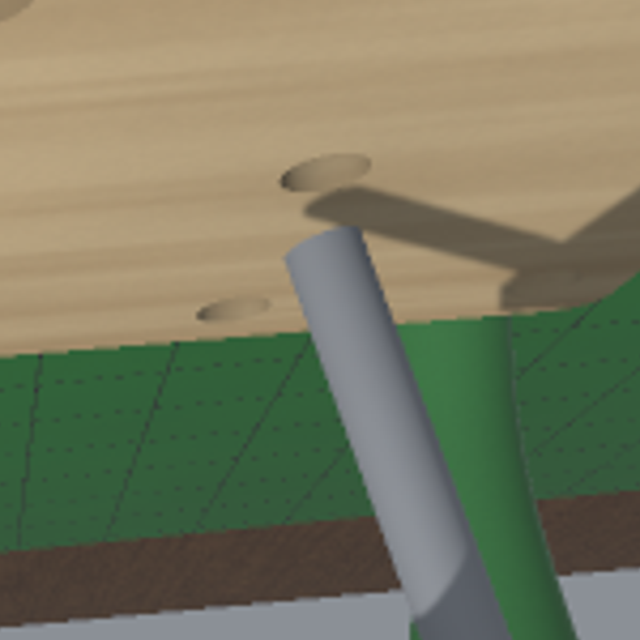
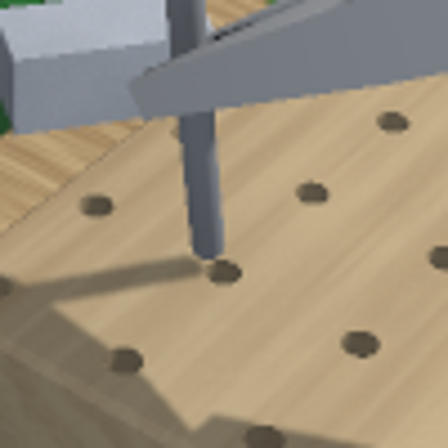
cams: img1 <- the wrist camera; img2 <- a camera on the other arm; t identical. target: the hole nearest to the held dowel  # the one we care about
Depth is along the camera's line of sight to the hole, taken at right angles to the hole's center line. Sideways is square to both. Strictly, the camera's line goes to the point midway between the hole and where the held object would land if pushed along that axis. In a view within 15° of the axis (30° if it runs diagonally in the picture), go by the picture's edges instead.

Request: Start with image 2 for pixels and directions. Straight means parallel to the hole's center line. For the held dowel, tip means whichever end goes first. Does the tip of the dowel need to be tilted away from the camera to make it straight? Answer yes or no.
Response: no
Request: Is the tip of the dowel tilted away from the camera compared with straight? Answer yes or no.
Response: yes
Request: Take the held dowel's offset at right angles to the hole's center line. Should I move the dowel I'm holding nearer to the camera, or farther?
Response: I should move it nearer.
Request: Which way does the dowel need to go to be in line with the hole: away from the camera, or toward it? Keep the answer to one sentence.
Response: It needs to go toward the camera.
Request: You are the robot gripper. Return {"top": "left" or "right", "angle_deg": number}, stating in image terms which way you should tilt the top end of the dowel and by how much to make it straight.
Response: {"top": "right", "angle_deg": 6}
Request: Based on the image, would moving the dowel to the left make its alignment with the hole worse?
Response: Yes
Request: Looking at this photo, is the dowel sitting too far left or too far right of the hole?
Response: It's sitting too far left.
